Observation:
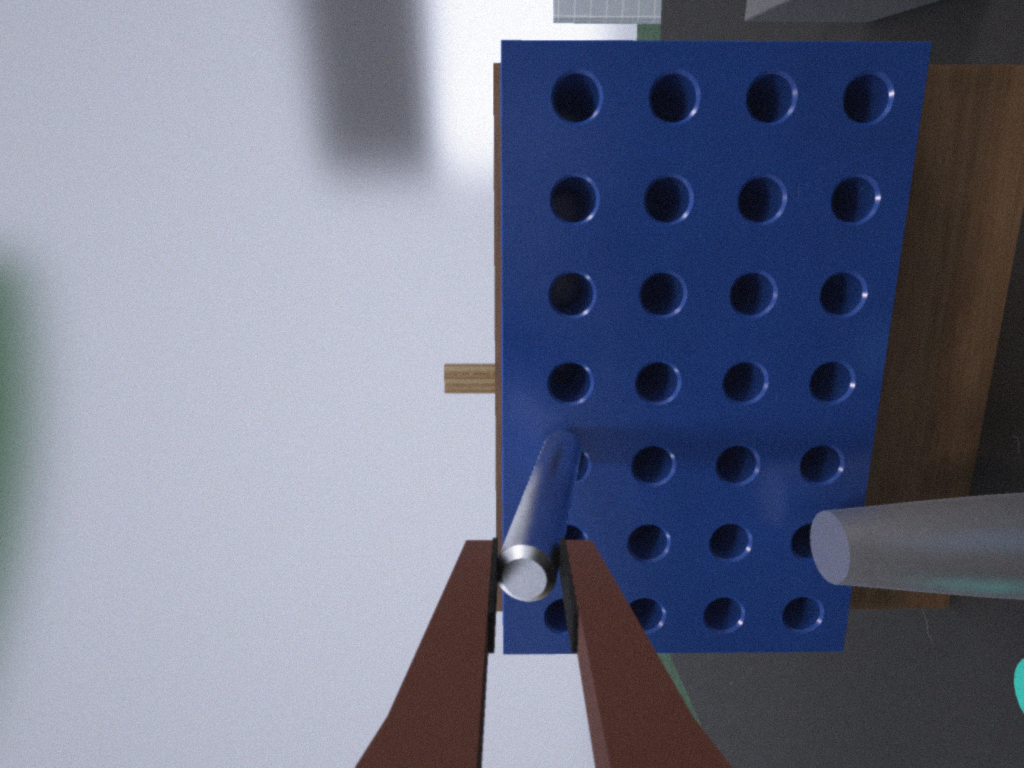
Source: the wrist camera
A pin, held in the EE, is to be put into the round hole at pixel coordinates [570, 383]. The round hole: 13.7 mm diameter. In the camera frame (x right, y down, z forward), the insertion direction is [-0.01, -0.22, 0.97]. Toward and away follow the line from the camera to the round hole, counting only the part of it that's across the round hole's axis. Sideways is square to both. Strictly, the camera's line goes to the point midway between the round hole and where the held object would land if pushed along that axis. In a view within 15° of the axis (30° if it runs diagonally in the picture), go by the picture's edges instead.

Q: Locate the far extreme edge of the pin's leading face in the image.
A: (567, 459)
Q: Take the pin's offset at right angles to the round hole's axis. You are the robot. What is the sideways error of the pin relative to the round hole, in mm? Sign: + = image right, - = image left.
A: -9.9 mm
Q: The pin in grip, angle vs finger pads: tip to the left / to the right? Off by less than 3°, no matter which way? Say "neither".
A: Right
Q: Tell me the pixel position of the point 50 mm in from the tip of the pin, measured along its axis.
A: (543, 511)
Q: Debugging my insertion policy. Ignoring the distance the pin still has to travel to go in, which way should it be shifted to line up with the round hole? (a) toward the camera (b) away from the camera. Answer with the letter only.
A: a
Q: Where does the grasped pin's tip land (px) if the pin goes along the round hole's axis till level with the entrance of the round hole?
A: (562, 444)
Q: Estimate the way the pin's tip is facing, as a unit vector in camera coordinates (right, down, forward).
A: [0.18, -0.23, 0.96]
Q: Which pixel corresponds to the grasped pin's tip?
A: (563, 446)
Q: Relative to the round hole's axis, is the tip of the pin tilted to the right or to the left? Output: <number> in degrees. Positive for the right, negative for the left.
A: +11
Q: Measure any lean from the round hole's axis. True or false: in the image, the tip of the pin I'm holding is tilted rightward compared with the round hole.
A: True
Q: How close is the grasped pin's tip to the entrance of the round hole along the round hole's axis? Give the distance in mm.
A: Unclear from nearly end-on: probably 0 to 9 mm. A side view would help.
